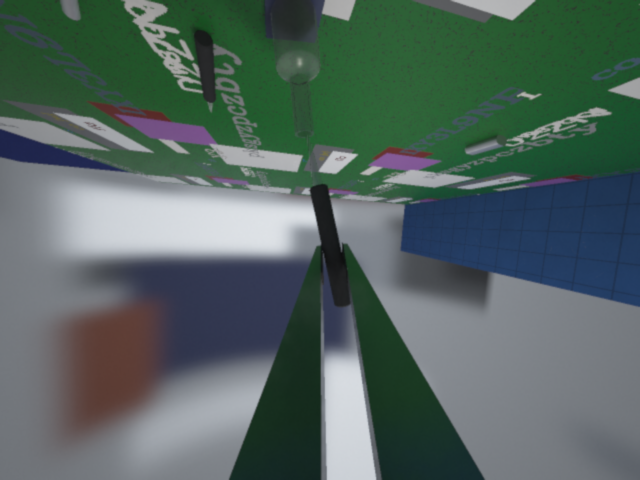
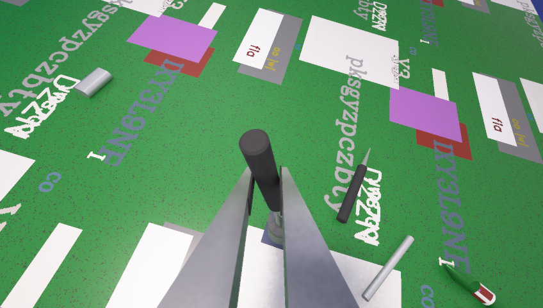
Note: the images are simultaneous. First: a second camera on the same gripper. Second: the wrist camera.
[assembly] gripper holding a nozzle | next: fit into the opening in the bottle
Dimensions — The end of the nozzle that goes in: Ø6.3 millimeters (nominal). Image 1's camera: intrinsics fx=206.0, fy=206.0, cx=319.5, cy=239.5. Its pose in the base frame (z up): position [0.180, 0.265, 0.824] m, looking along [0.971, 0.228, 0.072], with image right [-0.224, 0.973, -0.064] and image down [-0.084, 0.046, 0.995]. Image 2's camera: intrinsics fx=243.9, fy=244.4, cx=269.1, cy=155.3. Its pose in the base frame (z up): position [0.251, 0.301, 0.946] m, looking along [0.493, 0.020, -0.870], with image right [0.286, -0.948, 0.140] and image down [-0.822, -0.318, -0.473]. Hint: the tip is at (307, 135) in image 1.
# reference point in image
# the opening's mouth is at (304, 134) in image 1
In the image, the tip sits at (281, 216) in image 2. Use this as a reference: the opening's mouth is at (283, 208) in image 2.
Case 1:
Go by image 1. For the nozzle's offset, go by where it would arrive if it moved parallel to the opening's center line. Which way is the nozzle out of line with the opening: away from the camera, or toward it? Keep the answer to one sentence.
It is out of line toward the camera.
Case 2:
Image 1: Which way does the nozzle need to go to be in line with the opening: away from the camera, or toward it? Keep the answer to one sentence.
It needs to go away from the camera.
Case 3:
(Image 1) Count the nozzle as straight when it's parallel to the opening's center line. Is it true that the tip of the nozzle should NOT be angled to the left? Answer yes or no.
yes
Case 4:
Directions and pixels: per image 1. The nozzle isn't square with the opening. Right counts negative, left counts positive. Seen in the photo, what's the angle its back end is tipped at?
-7°
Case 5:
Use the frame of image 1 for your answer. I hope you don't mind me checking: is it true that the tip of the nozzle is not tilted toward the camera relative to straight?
Yes
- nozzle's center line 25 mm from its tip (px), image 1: (316, 177)
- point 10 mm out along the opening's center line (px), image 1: (306, 150)
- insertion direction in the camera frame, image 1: [-0.09, -0.99, -0.11]
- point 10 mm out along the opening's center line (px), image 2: (284, 203)
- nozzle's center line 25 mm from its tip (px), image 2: (277, 206)
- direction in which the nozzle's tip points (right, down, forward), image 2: [0.14, 0.48, 0.87]
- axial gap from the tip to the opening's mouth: 4 mm
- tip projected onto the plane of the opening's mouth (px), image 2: (281, 217)
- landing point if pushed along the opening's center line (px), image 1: (306, 128)
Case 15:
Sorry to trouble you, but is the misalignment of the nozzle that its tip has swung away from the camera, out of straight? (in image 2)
Yes
